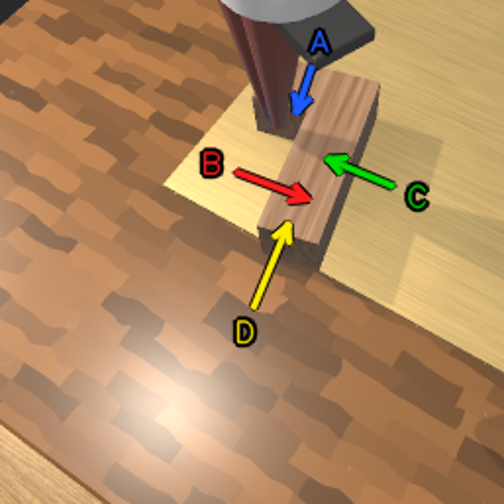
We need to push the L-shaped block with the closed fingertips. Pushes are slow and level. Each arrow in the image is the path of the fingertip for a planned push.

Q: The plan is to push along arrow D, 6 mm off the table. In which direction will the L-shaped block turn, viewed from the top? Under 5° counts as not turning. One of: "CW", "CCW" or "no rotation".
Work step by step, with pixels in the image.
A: The push goes from (253, 306) to (288, 225).
In the image, it goes mostly up.
The center of mass is at (315, 149). Projected to the push's height, it's at (315, 159).
The push's line passes through the center of mass.
Pushing up, through the center of mass, slides it with almost no turn.
Answer: no rotation
